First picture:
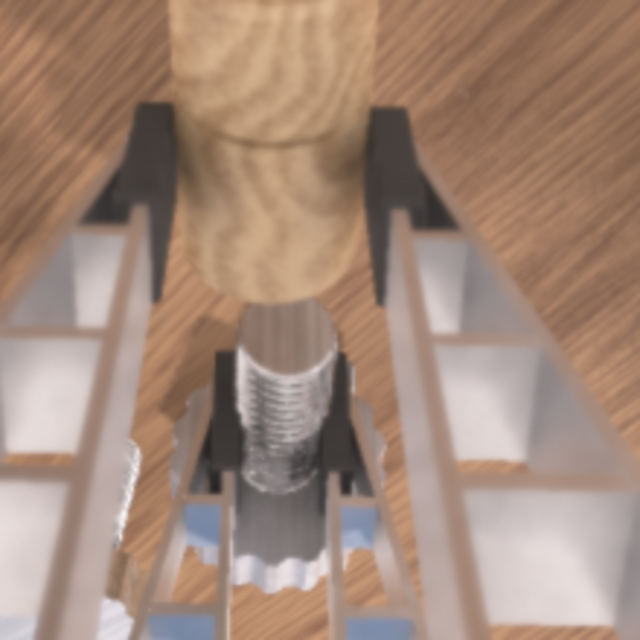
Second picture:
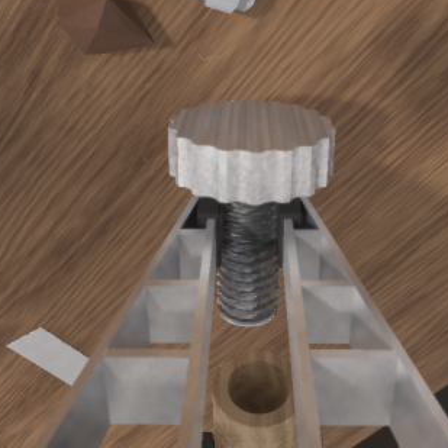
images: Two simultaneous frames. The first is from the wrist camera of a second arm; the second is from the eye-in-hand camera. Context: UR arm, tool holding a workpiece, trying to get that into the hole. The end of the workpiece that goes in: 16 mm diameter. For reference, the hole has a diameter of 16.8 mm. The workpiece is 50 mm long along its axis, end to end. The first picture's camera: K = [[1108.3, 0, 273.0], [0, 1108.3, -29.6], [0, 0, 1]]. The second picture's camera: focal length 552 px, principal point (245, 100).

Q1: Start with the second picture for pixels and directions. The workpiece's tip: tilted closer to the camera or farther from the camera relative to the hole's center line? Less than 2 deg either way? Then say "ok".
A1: closer
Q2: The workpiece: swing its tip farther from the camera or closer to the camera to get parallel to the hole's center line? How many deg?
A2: farther, 5.6 deg
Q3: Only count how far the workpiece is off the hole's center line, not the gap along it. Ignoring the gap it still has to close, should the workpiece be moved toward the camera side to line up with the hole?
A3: Yes
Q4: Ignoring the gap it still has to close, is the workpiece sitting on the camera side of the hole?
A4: No
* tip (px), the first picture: (287, 331)
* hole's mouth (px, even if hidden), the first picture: (269, 232)
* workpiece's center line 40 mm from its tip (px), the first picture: (278, 455)
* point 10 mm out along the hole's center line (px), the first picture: (269, 280)
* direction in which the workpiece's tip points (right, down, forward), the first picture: [0.03, -0.76, -0.65]
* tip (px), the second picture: (247, 308)
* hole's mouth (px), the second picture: (258, 386)
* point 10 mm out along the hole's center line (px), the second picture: (258, 357)
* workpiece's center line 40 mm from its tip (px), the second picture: (250, 162)
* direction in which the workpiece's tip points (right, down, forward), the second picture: [-0.02, 0.96, 0.27]
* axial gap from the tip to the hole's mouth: 25 mm
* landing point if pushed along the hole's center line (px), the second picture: (247, 379)
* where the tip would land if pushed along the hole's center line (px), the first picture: (290, 221)
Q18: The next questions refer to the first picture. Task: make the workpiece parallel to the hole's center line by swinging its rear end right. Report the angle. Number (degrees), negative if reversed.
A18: 1.3
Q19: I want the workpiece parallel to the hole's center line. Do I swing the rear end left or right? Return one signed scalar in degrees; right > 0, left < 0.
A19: 1.3
